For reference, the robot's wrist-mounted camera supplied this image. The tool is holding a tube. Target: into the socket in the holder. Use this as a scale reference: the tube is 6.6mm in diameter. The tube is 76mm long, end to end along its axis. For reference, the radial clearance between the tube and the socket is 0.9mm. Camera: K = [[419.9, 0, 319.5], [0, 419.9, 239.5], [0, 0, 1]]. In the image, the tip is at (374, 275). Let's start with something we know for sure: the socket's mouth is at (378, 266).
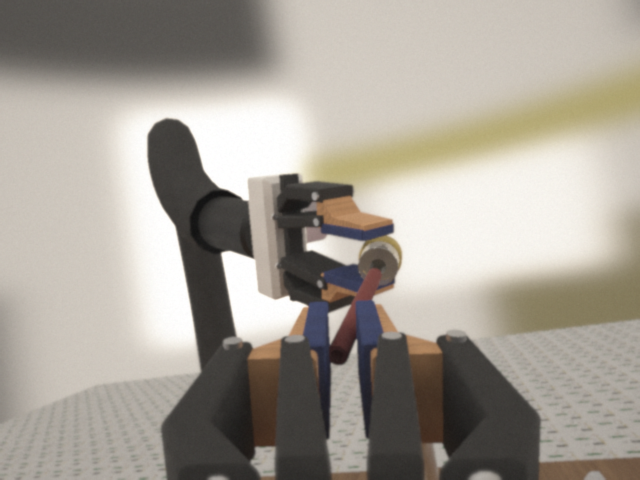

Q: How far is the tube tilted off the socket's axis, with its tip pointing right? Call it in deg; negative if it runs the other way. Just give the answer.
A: 3

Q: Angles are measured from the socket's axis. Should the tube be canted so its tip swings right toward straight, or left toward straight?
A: Left

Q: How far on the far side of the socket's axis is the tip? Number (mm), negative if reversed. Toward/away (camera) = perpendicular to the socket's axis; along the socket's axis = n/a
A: -2

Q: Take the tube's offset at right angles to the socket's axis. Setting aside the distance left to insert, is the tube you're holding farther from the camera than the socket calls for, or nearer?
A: Nearer
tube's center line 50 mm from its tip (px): (354, 319)
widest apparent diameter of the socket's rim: 16 px
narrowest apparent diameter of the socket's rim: 15 px
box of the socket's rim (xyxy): [369, 259, 386, 274]
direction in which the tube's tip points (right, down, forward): [0.27, -0.23, 0.94]
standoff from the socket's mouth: 21 mm
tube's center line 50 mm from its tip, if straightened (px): (362, 319)
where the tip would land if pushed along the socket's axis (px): (378, 262)
